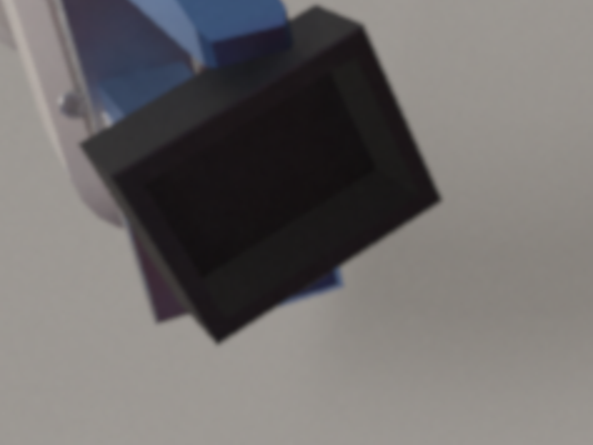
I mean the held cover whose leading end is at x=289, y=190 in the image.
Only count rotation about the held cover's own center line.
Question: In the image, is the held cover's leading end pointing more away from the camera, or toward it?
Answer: toward

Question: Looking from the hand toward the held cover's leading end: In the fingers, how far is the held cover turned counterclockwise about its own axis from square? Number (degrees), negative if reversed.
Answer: -15
